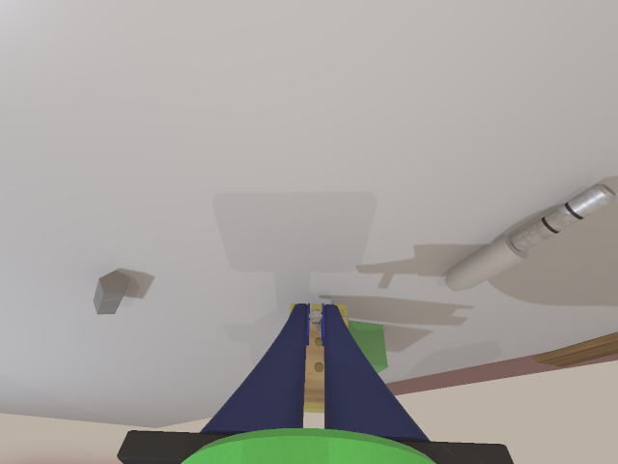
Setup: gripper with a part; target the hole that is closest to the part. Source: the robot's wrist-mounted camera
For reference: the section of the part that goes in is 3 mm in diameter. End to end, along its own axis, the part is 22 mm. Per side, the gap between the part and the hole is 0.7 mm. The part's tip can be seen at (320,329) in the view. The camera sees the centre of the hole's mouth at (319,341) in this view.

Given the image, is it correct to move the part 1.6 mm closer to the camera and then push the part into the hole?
No. Swing the part's back end 6 degrees right and 8 degrees farther from the camera, pivoting on its tip. Then make that move, and slide it straight in.

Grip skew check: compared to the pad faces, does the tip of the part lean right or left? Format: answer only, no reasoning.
right

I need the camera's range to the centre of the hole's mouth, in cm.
14.4 cm

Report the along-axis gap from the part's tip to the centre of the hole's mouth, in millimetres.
10.9

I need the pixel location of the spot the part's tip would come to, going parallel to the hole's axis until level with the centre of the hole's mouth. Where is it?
(320,338)
